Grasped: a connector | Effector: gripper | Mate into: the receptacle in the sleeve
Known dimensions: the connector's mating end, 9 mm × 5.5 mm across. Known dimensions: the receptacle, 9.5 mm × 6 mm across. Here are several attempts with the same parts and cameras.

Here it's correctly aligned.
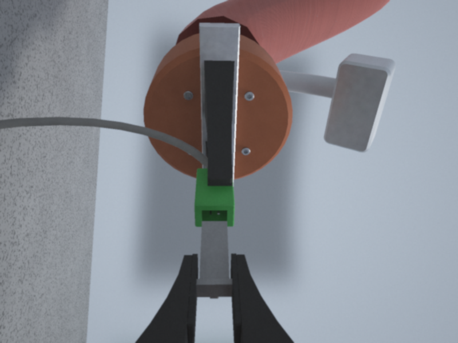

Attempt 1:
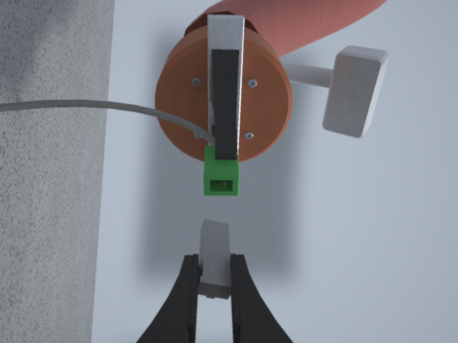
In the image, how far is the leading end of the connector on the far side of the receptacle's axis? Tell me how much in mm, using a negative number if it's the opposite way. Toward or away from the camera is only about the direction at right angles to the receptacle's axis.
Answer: 0.0
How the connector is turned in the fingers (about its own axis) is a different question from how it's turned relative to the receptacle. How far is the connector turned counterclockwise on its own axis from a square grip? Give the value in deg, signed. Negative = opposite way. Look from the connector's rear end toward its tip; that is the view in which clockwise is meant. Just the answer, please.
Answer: -17
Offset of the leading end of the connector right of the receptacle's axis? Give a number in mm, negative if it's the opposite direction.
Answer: -2.7
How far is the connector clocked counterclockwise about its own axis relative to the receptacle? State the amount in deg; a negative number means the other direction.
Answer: -17
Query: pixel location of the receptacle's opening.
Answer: (221, 185)
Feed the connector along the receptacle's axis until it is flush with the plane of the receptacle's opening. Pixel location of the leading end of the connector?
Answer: (215, 185)
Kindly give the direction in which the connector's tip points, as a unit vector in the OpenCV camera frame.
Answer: [-0.03, -0.57, 0.82]
